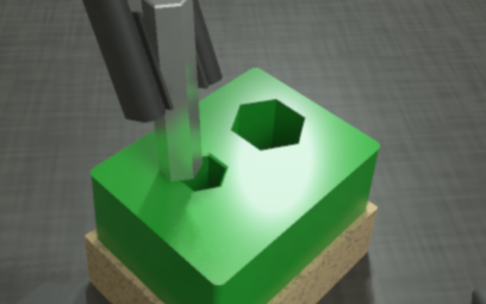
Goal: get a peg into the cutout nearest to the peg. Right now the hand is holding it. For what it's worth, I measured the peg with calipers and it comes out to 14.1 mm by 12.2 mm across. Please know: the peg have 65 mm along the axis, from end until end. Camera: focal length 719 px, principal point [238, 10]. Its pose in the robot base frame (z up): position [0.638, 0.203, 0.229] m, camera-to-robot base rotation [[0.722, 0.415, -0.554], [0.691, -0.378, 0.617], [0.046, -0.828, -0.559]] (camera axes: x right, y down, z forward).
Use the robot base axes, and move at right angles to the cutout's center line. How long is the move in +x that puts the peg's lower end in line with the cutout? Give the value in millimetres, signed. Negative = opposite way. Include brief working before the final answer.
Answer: Move right ≈ 6.7 mm, along [0.69, 0.72, 0.00]
Move away from the camera ≈ -1.3 mm, along [-0.72, 0.69, 0.00]
x: 6.7 × 0.69 + -1.3 × -0.72 = 5.6 mm
So: 5.6

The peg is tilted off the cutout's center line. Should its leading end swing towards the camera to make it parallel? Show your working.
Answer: Leading end at [180, 167]
50 mm back along its center line: [170, 39]
If it were straight, that would be at [181, 42]
The difference has a component of 3.6 px away from the camera
At about 2.1 px/mm, that's 3.6 / 2.1 = 1.7 mm
Its tail end leans asin(1.7 / 50) = 2° that way, so its leading end points towards the camera
So: no

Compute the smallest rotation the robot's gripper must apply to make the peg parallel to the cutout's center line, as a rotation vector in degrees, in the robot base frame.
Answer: [-1, 4, 0]

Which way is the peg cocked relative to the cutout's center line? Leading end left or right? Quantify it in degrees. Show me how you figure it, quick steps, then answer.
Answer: Leading end at [180, 167]
50 mm back along its center line: [170, 39]
If it were straight, that would be at [181, 42]
The difference has a component of 11.1 px left
At about 3.52 px/mm, that's 11.1 / 3.52 = 3.2 mm
Its tail end leans asin(3.2 / 50) = 4° that way, so its leading end points right
So: 4° right

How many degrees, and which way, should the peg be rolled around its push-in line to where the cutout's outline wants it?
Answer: 8° counterclockwise.

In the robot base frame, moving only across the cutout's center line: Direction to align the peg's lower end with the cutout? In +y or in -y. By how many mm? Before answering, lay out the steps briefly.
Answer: Move right ≈ 6.7 mm, along [0.69, 0.72, 0.00]
Move away from the camera ≈ -1.3 mm, along [-0.72, 0.69, 0.00]
y: 6.7 × 0.72 + -1.3 × 0.69 = 3.9 mm
So: 3.9 mm +y

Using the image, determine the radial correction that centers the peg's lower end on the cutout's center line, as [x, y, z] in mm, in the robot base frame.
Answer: [5.6, 4.0, 0.0]

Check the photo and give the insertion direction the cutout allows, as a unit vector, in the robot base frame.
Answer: [0.00, 0.00, -1.00]

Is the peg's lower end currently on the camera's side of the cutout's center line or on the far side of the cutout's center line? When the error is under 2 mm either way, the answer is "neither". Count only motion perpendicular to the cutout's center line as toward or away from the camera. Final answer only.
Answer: neither

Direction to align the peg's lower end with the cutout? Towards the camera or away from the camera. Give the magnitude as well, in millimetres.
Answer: 1.3 mm towards

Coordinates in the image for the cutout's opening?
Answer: [201, 171]

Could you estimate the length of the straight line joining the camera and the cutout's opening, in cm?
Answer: 23.8 cm

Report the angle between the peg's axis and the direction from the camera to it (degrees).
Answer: 46

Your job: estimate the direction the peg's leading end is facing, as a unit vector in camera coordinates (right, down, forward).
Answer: [0.02, 0.85, 0.53]

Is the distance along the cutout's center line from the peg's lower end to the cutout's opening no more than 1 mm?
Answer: yes

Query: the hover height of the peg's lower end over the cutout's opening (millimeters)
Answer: 0.6

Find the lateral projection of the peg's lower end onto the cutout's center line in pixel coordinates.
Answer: [201, 170]

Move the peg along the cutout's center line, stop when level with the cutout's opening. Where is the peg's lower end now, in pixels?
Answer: [180, 168]

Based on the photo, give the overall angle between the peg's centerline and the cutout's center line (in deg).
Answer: 4
